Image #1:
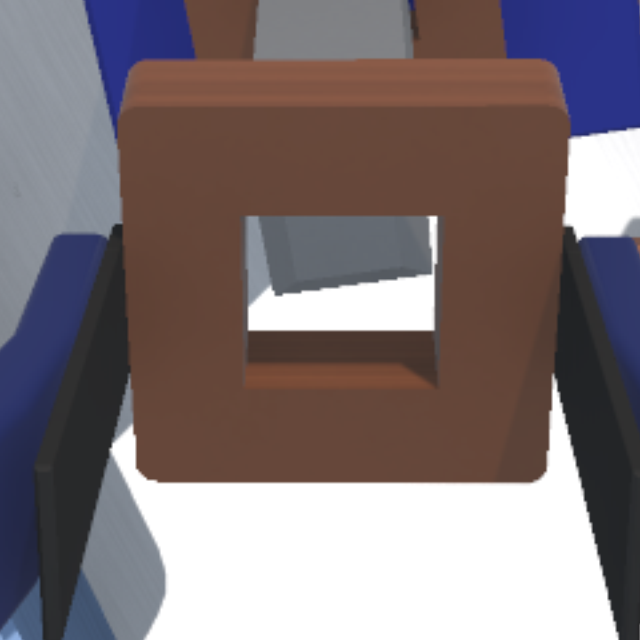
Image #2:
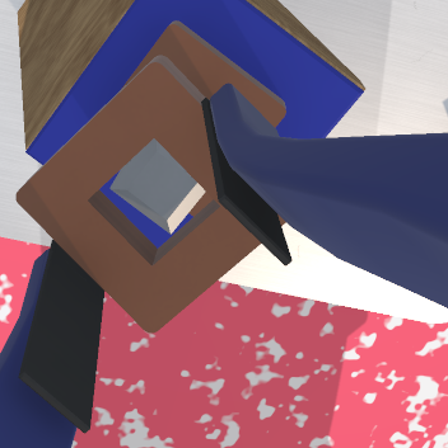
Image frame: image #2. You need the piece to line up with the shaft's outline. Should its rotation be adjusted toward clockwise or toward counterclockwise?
It should be adjusted toward counterclockwise.

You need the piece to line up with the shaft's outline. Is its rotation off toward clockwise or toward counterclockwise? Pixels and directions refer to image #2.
It's off toward clockwise.

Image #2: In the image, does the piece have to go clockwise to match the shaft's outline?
No.
